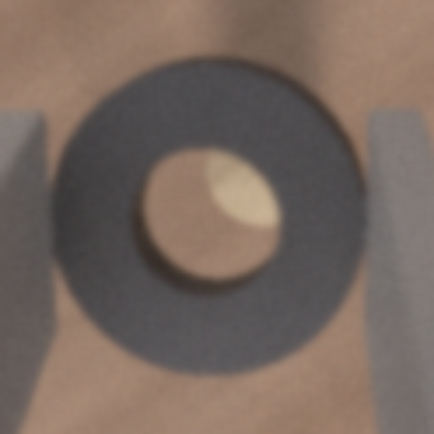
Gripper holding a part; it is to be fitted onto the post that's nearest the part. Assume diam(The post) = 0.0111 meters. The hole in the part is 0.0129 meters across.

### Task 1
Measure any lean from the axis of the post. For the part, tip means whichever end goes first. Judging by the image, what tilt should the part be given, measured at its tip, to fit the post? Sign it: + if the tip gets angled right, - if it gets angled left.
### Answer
-5°
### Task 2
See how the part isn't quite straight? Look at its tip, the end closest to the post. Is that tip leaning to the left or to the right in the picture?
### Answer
Right
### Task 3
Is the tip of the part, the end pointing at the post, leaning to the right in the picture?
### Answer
Yes
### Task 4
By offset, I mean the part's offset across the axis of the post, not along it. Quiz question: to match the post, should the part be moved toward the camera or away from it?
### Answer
Toward it
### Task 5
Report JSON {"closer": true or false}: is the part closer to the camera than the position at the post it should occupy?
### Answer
{"closer": false}
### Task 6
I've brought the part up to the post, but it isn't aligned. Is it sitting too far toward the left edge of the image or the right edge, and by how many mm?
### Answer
The left edge, 3.6 mm
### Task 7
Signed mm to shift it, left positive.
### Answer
-3.6 mm
